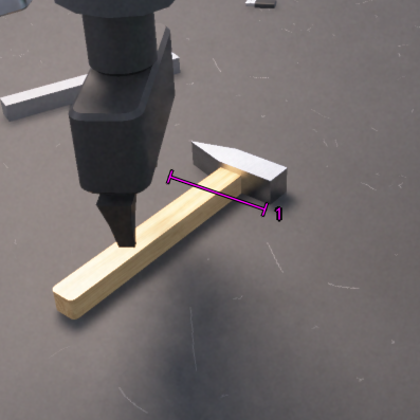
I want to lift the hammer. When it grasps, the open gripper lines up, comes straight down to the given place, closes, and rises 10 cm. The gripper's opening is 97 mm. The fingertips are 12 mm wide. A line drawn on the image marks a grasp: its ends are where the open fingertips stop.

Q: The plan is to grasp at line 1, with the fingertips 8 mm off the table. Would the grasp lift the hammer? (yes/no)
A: yes
